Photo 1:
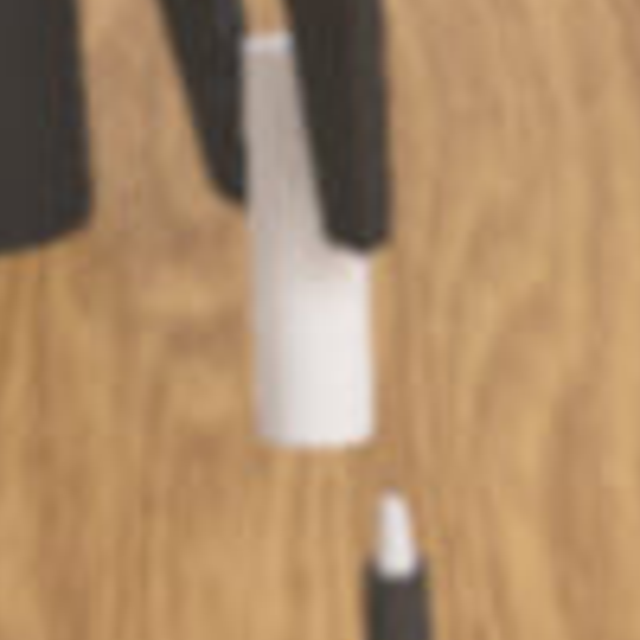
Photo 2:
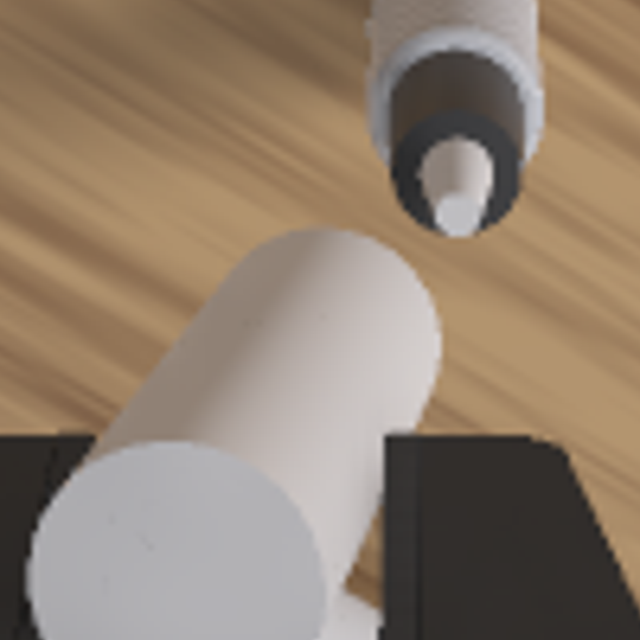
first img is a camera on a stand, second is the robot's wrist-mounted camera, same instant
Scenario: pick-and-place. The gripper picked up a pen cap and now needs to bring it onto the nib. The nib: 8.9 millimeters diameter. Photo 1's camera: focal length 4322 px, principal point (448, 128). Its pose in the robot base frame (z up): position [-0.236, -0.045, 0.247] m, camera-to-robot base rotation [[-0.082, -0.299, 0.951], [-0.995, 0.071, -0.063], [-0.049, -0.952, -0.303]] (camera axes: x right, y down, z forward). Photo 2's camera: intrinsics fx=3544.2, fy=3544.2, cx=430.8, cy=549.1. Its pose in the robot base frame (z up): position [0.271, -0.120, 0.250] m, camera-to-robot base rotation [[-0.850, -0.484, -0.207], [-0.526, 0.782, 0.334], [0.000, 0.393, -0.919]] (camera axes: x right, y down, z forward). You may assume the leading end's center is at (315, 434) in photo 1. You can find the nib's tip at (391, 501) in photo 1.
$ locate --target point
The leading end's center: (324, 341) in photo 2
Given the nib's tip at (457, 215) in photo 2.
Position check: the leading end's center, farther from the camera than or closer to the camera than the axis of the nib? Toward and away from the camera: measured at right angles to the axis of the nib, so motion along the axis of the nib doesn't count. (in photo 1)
farther

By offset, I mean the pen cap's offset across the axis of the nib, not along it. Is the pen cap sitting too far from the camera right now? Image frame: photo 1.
Yes

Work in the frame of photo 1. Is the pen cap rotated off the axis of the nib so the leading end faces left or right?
left

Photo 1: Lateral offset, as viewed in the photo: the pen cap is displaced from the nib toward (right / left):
Left

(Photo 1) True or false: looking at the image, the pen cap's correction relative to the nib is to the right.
True

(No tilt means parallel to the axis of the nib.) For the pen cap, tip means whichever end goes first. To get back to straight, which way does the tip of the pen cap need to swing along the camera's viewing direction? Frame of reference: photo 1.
Away from the camera

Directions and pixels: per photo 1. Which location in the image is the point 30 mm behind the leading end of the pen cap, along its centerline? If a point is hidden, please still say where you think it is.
(306, 184)

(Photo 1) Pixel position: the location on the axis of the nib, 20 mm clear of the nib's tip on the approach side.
(382, 342)

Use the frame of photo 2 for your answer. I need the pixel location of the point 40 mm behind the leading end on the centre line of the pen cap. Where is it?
(203, 542)

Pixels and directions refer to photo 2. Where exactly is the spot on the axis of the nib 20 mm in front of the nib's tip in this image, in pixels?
(460, 330)

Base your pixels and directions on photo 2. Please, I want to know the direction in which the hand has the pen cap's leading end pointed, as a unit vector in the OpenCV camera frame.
[0.11, -0.29, 0.95]

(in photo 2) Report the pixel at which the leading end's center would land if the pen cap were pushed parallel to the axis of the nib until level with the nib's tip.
(328, 298)

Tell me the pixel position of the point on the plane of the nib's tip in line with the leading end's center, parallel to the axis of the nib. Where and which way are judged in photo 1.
(318, 494)
